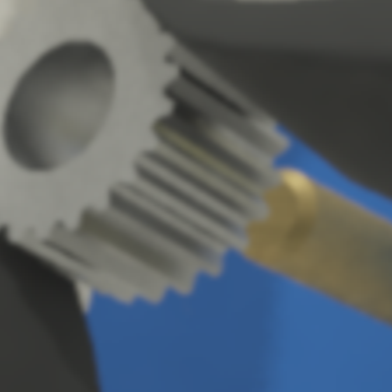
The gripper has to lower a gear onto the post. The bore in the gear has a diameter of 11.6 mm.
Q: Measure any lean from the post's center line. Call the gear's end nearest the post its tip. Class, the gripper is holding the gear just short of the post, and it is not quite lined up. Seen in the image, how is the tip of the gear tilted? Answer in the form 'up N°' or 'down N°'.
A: down 3.6°

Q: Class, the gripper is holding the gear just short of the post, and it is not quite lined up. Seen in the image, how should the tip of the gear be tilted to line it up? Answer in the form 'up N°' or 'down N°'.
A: up 3.6°

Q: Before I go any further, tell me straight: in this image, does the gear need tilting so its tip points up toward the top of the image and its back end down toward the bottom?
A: Yes

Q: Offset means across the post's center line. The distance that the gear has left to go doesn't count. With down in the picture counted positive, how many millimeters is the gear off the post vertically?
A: 0.8 mm

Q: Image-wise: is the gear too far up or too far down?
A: Too far down

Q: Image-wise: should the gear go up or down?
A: Up
